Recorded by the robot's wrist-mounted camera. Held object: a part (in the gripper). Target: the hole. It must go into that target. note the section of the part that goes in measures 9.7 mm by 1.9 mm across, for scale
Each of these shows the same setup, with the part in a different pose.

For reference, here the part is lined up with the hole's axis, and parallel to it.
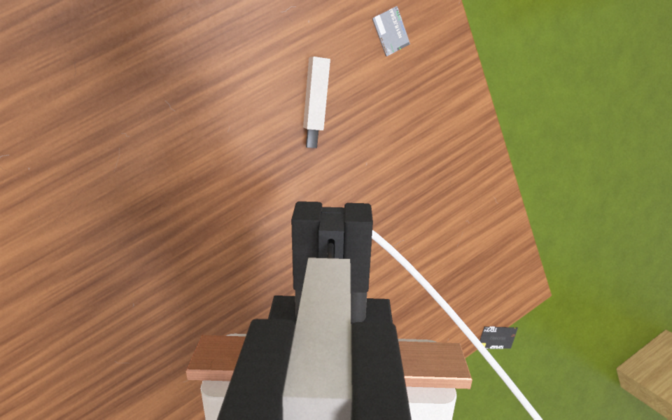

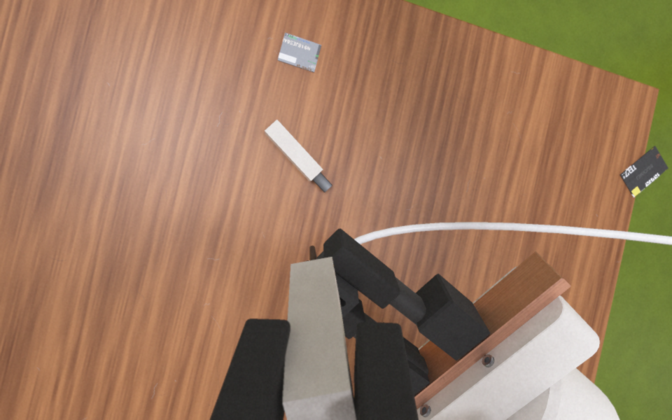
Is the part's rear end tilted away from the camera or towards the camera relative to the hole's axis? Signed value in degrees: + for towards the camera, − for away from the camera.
0

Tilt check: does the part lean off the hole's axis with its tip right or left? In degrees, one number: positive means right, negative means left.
-4

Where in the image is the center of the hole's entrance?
(334, 296)
